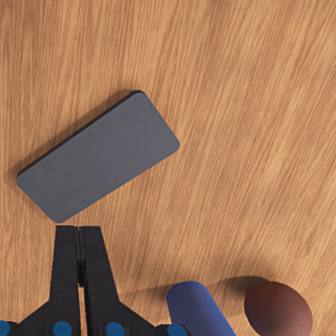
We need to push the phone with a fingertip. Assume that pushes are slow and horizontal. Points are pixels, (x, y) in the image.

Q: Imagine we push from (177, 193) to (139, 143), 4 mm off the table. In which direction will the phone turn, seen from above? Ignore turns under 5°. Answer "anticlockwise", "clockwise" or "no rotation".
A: anticlockwise
